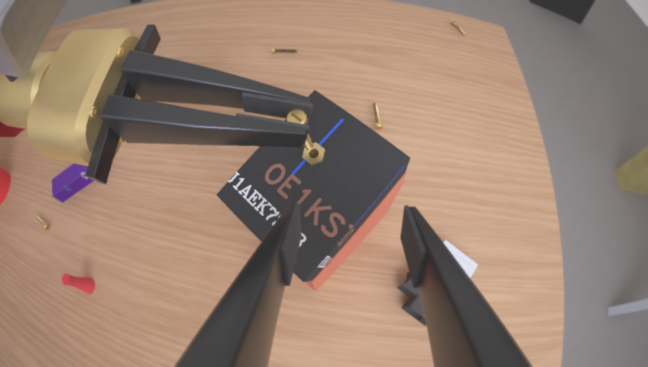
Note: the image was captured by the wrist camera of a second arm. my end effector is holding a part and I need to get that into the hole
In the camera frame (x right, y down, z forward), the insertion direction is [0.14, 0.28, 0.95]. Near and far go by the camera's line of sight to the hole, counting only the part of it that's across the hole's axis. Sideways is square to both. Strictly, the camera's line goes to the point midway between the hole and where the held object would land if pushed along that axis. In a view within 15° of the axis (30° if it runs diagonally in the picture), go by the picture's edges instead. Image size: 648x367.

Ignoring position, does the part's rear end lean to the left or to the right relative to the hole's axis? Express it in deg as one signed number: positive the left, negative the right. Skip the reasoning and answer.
0
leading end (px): [309, 146]
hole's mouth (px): [313, 153]
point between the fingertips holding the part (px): [309, 123]
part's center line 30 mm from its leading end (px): [298, 121]
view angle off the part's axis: 26 deg
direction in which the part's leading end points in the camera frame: [0.13, 0.28, 0.95]
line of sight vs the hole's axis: 24 deg
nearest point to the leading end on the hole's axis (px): [310, 146]
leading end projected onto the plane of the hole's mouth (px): [312, 153]
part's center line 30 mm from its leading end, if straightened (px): [297, 121]
